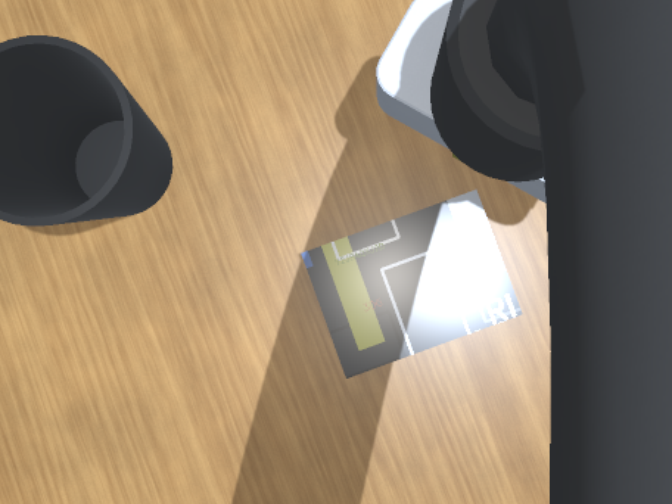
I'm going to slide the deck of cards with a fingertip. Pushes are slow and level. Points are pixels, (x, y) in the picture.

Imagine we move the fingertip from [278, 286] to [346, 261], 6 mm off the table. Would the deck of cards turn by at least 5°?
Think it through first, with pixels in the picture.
In the picture, it goes mostly right.
The center of mass is at [410, 283].
The push's line passes above the center of mass.
Pushing right, above the center of mass, turns it clockwise.
Answer: Yes
